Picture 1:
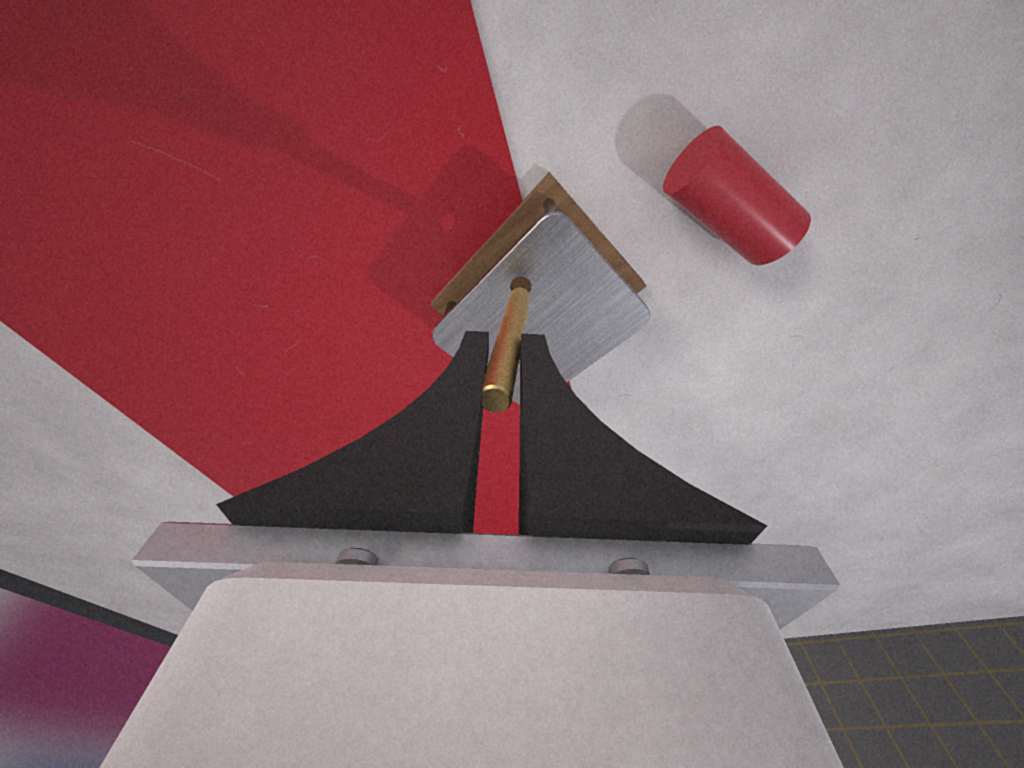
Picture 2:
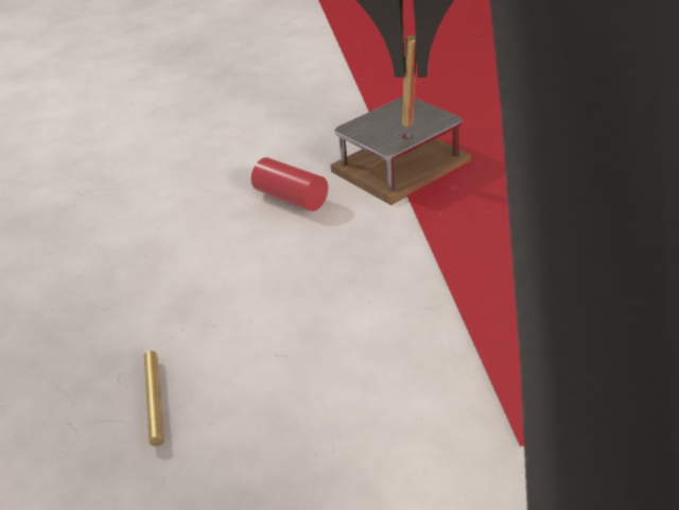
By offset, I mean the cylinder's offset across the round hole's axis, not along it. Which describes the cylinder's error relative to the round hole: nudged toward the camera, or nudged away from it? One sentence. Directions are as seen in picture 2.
It's nudged toward the camera.
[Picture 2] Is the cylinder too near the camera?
Yes
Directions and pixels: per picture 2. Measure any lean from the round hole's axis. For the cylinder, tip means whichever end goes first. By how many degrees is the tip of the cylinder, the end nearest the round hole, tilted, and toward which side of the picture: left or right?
5° to the left
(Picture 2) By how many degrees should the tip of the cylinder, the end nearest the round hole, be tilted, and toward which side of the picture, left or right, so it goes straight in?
5° to the right
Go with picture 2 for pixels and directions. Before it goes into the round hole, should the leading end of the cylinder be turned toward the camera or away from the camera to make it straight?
toward
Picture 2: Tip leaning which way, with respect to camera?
Away from the camera.
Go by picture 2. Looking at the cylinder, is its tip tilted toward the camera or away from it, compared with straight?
away
